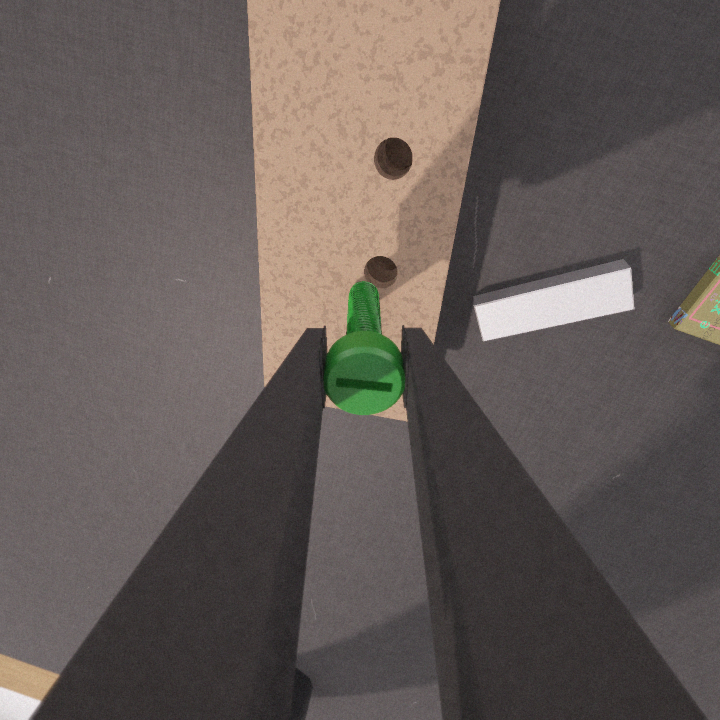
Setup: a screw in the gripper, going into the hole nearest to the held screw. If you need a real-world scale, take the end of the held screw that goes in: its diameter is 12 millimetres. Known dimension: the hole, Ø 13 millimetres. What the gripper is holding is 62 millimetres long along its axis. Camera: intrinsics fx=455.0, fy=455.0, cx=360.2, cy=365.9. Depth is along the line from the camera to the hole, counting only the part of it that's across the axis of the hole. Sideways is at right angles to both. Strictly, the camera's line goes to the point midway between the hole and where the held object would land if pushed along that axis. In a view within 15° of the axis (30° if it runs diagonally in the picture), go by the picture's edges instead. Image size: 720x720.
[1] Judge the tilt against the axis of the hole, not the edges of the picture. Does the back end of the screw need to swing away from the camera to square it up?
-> Yes

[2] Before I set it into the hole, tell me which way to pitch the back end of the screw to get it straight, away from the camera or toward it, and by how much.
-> Away from the camera by 4°

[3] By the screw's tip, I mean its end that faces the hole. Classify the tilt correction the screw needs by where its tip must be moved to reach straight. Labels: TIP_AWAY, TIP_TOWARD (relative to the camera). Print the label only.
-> TIP_TOWARD

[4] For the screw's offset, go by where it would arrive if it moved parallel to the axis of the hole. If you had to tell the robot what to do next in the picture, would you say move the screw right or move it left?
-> I'd say move it right.

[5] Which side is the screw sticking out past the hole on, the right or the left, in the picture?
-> left

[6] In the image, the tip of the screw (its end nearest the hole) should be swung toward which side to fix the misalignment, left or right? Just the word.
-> right

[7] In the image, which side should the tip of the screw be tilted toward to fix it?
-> Right

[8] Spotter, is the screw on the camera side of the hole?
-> No

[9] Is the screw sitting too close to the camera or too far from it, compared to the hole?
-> Too far
